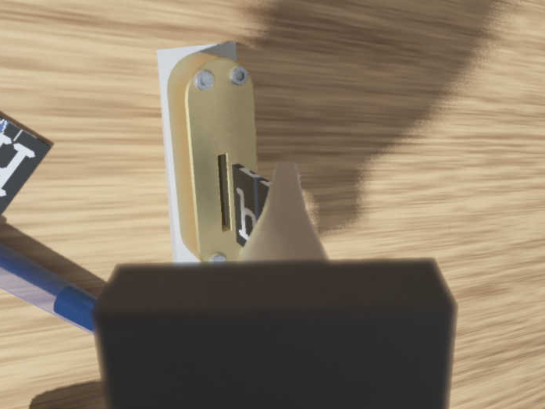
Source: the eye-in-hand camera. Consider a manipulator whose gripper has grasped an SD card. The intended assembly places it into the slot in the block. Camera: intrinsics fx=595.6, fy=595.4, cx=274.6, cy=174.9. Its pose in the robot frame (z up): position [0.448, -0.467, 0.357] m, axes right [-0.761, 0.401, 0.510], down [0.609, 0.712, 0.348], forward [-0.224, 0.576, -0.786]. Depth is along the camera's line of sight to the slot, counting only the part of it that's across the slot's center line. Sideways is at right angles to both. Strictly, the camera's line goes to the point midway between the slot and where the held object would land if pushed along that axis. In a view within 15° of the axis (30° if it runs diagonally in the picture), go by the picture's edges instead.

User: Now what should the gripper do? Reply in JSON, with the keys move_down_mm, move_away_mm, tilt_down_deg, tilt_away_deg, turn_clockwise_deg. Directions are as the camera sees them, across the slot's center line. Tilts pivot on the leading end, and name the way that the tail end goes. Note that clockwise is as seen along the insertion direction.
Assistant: {"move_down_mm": -0.2, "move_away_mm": 0.1, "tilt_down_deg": 0, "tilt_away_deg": 0, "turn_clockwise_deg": 0}

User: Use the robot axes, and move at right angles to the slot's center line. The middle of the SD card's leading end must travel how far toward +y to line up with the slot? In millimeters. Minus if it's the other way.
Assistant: 0.0

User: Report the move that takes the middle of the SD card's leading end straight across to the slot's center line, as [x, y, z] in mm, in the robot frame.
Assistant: [-0.2, 0.0, 0.0]

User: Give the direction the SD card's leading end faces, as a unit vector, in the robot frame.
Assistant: [0.03, 0.06, -1.00]

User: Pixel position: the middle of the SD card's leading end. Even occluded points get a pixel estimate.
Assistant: [237, 203]

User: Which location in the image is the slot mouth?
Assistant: [224, 193]

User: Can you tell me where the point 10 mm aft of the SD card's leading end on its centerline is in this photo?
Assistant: [253, 215]

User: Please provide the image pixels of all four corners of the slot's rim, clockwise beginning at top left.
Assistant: [217, 155], [226, 153], [231, 230], [222, 232]

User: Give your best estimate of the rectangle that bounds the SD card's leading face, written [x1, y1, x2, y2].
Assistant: [231, 163, 242, 241]

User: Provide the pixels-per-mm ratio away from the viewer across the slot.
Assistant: 2.8

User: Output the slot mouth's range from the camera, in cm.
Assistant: 17.9 cm

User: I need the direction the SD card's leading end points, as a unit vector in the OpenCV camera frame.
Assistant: [-0.51, -0.28, 0.81]

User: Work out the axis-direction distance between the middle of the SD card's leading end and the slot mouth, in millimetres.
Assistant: 8.5

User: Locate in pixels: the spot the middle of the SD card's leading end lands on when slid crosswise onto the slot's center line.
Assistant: [237, 203]

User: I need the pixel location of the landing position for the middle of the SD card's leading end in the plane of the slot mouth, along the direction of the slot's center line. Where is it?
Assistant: [224, 194]
